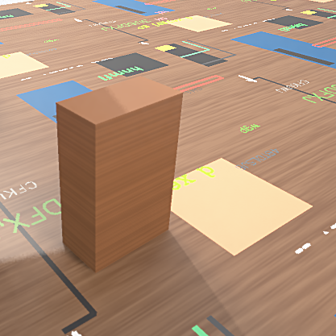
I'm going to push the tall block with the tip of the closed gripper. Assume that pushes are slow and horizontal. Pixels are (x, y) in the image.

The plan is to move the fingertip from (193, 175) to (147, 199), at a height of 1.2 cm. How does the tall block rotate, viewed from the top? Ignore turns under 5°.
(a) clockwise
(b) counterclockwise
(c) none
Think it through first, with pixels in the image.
In the image, it goes mostly left.
The center of mass is at (118, 173). Projected to the push's height, it's at (117, 214).
The push's line passes through the center of mass.
Pushing left, through the center of mass, slides it with almost no turn.
Answer: c
